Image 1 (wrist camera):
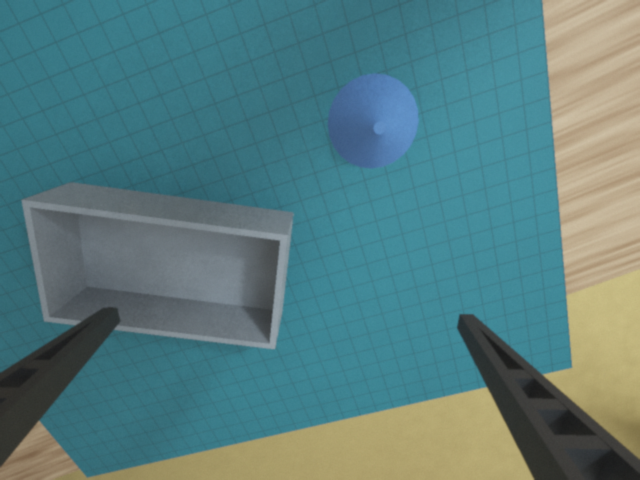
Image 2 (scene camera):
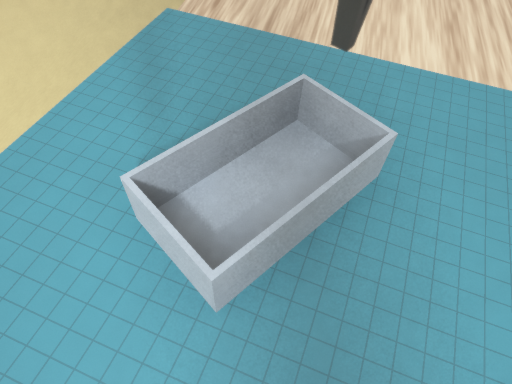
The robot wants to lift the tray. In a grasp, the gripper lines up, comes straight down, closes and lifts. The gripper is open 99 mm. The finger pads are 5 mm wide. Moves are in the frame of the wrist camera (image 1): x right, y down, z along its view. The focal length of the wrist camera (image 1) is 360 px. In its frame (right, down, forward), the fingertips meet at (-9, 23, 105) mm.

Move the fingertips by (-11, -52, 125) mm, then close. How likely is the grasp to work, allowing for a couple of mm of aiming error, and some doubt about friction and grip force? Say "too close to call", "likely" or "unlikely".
unlikely

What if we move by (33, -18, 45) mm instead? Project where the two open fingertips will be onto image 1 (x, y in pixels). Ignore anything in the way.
(257, 250) and (495, 254)
